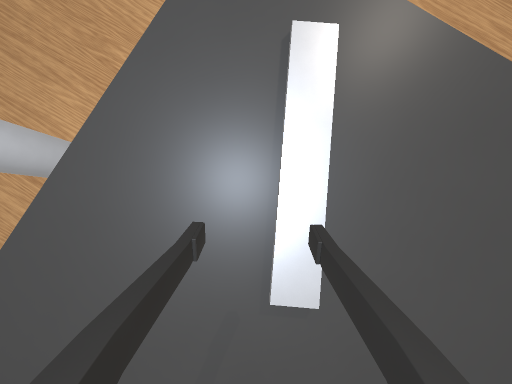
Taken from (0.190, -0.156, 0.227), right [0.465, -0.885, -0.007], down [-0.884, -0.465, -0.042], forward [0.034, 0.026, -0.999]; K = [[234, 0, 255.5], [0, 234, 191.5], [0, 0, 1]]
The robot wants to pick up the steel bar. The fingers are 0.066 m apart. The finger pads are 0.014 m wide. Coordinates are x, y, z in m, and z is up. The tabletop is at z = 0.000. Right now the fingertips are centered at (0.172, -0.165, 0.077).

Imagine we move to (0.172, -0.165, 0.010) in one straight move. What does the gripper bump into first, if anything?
The steel bar
